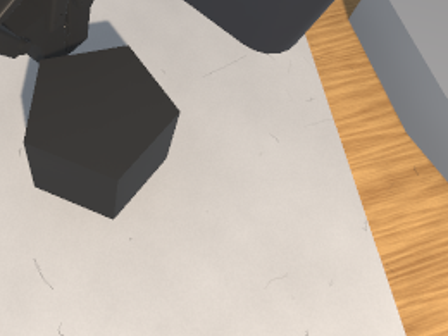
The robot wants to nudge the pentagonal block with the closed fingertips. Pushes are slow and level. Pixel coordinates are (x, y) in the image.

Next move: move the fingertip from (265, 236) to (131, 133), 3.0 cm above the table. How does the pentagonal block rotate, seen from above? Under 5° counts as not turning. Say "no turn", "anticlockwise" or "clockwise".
no turn
